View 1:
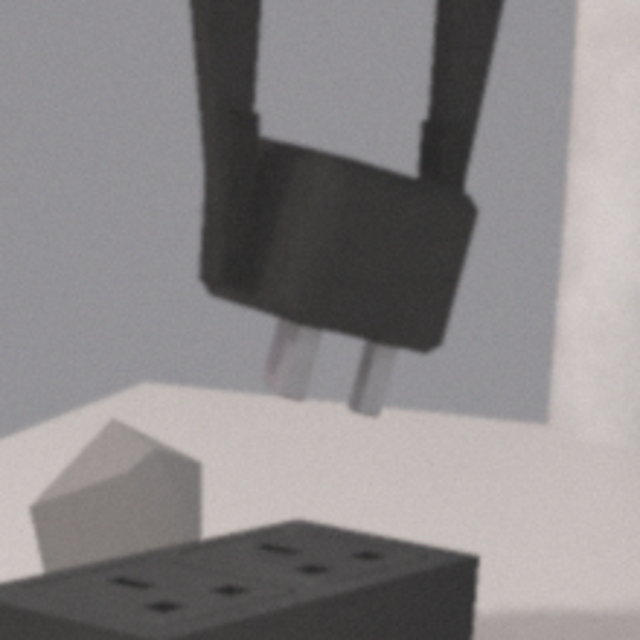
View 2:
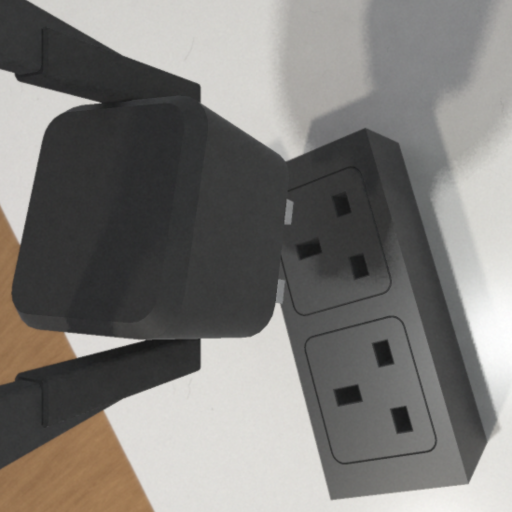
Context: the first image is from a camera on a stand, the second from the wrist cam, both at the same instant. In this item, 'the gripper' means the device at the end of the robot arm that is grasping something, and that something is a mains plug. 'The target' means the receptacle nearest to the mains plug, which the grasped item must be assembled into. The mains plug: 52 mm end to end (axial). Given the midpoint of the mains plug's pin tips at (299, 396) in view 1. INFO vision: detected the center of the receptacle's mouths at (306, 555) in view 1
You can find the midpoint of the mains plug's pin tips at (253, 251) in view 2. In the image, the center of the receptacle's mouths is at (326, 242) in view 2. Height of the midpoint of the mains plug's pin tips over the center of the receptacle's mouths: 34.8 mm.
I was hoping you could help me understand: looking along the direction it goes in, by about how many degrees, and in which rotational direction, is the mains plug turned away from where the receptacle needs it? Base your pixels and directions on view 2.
17° clockwise
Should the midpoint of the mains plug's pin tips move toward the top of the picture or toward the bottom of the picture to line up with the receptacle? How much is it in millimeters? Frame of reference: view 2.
1.2 mm up
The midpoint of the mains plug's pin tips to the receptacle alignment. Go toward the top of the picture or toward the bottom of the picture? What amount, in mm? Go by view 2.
1.2 mm up
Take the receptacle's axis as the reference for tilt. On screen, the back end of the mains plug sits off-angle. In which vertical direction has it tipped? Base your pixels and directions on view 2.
Up
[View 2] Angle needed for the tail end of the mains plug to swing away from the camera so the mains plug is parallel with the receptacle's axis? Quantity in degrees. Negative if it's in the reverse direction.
4
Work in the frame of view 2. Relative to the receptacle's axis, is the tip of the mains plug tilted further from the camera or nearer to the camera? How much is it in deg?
4 degrees further
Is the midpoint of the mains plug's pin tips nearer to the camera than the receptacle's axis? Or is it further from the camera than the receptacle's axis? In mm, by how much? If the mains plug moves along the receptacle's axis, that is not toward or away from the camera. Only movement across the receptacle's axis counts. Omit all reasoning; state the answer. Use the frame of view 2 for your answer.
4.5 mm further
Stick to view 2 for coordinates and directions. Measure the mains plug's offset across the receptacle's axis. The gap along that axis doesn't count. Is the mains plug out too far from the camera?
Yes
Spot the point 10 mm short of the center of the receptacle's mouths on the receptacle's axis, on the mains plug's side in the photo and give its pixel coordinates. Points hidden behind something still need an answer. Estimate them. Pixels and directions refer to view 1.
(309, 510)
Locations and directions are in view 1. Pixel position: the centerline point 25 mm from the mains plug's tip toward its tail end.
(328, 285)
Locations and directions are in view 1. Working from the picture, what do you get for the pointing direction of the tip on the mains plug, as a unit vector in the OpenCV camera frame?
[-0.26, 0.96, 0.12]
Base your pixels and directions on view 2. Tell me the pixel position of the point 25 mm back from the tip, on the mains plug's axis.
(193, 235)
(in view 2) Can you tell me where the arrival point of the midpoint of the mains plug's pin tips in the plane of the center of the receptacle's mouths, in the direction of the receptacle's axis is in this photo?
(315, 246)
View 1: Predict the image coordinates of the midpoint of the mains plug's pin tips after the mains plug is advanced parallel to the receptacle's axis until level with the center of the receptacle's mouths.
(288, 551)
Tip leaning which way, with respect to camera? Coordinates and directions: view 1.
Toward the camera.
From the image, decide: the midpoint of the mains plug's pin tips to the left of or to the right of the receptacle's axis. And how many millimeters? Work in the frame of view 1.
3.9 mm left
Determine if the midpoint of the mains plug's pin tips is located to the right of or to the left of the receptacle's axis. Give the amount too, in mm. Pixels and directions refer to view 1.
3.9 mm left
